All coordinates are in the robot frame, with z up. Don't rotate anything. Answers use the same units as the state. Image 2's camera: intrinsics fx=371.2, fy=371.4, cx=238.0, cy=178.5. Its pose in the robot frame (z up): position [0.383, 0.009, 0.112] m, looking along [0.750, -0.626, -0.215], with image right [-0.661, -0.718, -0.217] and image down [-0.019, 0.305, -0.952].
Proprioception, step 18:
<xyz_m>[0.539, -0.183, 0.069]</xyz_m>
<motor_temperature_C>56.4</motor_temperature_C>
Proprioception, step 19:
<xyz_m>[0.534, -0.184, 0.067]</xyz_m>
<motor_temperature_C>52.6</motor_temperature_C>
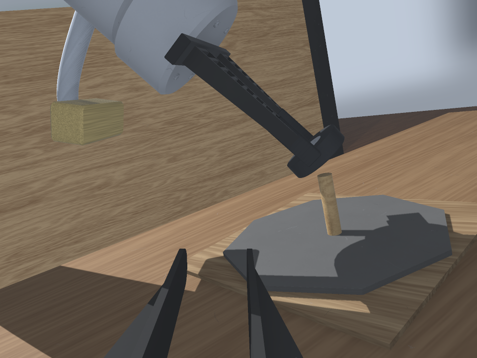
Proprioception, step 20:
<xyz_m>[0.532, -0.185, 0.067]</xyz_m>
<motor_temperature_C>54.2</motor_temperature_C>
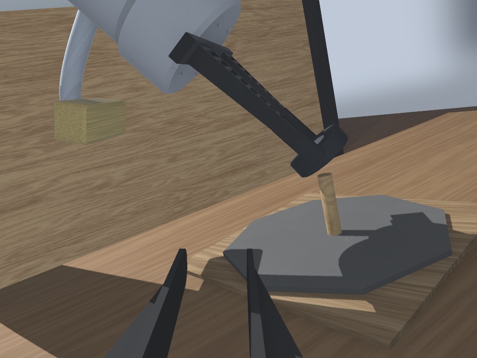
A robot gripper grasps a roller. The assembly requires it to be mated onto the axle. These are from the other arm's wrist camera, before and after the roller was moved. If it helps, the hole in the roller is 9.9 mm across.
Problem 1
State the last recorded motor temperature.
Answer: 54.2 C
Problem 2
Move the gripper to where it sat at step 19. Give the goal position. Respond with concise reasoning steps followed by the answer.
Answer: Now at [0.532, -0.185, 0.067]
Move by [0.002, 0.001, 0.000]
x: 0.532 + 0.002 = 0.534
y: -0.185 + 0.001 = -0.184
z: 0.067 + 0.000 = 0.067
Answer: [0.534, -0.184, 0.067]
